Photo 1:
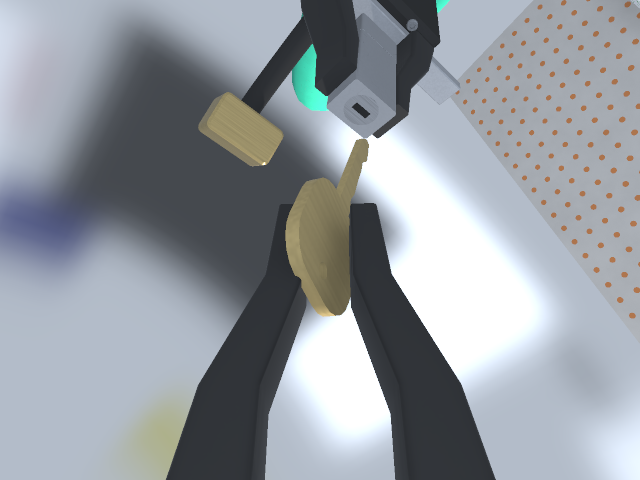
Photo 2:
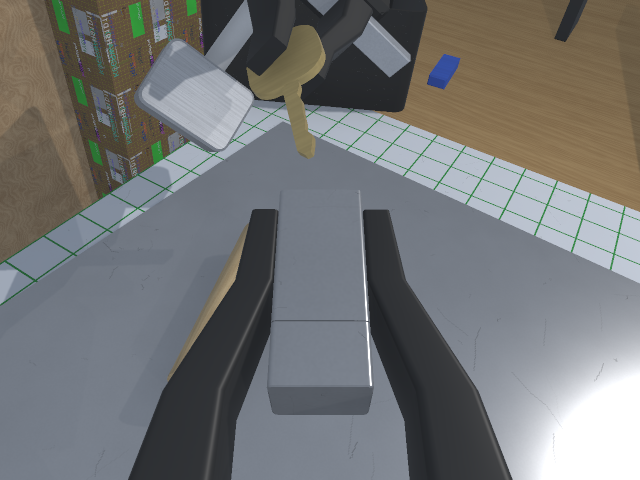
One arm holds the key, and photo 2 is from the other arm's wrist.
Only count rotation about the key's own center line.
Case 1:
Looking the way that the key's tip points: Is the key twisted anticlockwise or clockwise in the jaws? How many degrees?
22 degrees anticlockwise
